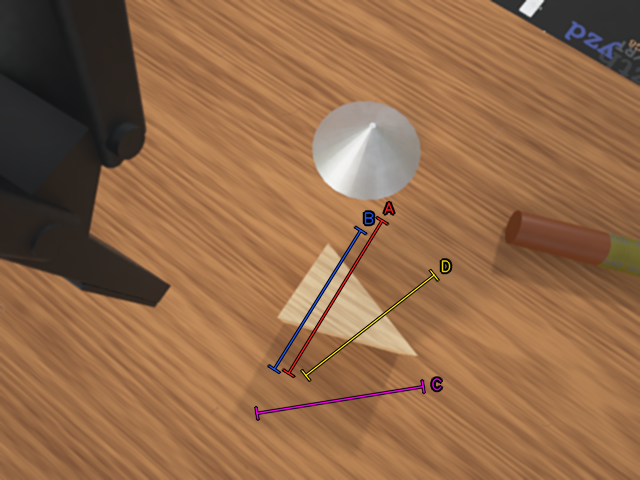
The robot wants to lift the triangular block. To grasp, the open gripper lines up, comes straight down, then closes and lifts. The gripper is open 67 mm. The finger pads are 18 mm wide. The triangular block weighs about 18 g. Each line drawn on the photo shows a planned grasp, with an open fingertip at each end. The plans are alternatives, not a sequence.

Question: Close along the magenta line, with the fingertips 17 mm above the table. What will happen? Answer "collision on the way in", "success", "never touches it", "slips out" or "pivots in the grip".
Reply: never touches it

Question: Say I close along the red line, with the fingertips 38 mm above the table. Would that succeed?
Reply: No.
